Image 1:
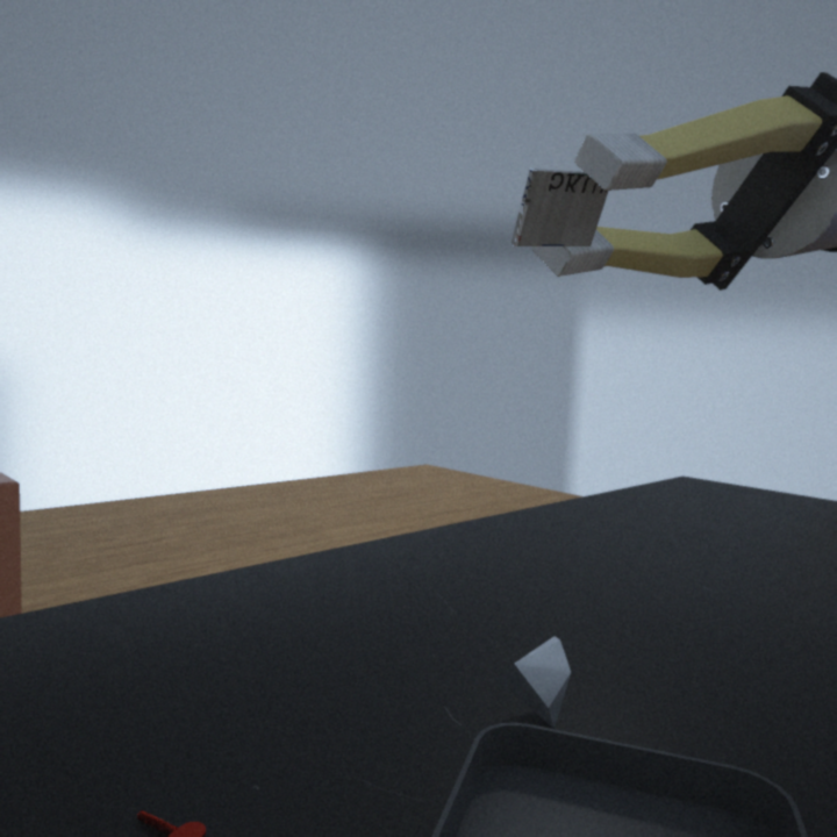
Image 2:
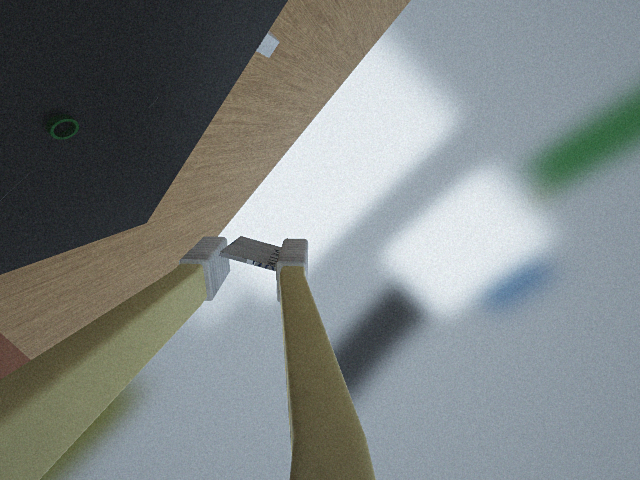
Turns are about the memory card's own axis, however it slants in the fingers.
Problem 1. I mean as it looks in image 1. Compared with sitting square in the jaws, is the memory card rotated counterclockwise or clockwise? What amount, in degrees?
15° counterclockwise
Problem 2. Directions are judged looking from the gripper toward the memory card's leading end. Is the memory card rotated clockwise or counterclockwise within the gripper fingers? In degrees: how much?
15° clockwise
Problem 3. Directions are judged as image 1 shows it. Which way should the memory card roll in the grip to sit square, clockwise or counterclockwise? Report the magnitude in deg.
15° clockwise
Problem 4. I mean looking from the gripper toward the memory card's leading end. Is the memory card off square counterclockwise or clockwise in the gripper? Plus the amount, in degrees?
15° clockwise
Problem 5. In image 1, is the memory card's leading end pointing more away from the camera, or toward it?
toward
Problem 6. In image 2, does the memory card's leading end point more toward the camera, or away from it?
away
